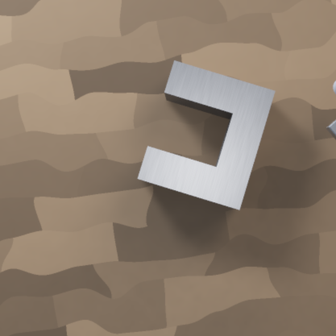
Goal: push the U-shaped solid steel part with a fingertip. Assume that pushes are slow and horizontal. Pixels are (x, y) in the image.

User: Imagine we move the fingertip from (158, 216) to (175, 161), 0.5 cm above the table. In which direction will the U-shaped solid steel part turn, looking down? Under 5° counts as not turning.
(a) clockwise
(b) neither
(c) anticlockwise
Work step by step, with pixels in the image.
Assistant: In the image, it goes mostly up.
The center of mass is at (212, 139).
The push's line passes left of the center of mass.
Pushing up, left of the center of mass, turns it clockwise.
Answer: a
